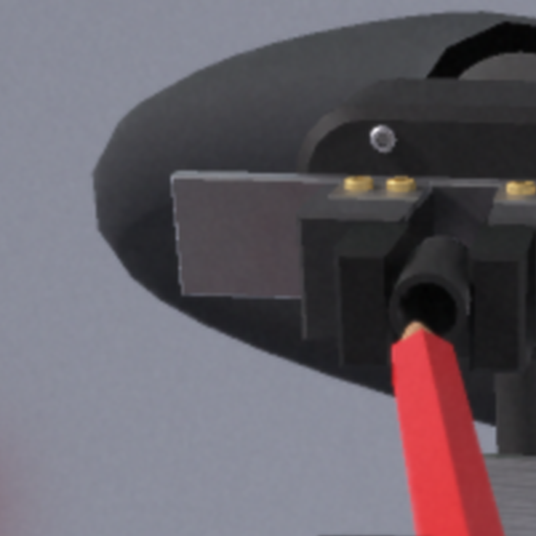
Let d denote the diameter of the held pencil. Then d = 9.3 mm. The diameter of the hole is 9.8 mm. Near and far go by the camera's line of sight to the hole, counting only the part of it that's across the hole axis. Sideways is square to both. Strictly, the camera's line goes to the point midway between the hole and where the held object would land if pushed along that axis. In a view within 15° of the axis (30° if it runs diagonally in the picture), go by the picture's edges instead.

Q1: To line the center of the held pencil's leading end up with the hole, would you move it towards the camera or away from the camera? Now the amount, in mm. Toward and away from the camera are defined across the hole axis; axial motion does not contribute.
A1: away, 5.3 mm
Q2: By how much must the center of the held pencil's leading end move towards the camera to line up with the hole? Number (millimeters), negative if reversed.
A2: -5.3
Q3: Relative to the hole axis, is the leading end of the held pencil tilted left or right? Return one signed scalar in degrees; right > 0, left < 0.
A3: -8
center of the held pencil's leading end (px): (414, 323)
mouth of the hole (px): (427, 312)
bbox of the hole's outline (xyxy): [397, 282, 457, 341]
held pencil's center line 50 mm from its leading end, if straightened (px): (371, 437)
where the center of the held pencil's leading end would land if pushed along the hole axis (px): (431, 278)
